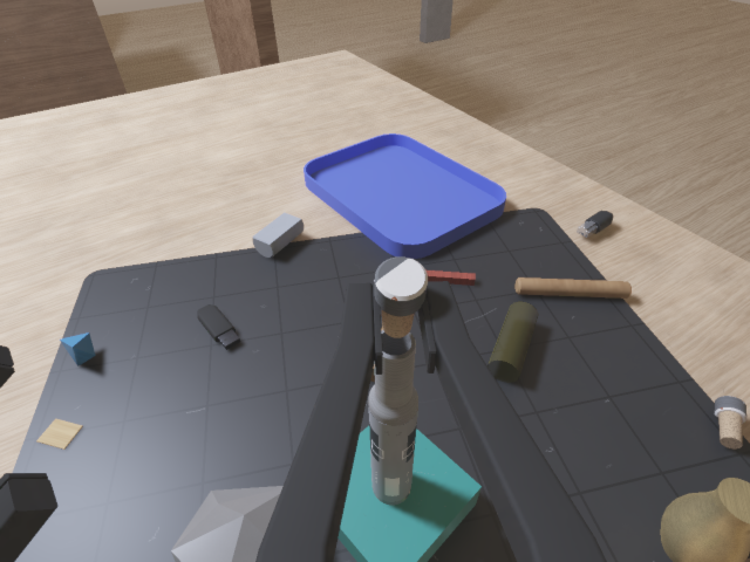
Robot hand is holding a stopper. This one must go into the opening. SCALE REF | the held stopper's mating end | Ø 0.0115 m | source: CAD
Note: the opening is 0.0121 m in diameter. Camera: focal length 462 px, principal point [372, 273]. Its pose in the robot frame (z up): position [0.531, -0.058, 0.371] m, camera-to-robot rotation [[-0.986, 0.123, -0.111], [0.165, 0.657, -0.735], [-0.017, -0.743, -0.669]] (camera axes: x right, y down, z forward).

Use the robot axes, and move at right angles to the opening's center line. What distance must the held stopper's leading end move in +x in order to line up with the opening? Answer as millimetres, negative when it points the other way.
1.0
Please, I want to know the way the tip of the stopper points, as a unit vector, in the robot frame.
[-0.02, -0.23, -0.97]
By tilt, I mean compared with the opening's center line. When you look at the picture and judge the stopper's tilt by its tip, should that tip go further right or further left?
The tip should go further right.
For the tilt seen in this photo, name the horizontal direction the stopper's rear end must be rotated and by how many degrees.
Left, 2°
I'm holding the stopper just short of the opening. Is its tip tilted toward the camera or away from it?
Away from the camera.
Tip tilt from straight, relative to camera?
13° away from the camera.
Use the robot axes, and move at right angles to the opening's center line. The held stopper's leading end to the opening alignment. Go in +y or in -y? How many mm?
+y, 2.1 mm
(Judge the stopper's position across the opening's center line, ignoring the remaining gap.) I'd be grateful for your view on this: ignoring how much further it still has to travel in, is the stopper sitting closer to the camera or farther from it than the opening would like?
farther
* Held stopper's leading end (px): [396, 324]
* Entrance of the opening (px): [394, 342]
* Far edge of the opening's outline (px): [395, 329]
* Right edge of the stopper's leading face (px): [411, 325]
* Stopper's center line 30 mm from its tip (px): [401, 277]
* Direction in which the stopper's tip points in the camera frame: [0.00, 0.57, 0.82]
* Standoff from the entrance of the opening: 7.0 mm
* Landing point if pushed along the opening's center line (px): [396, 337]
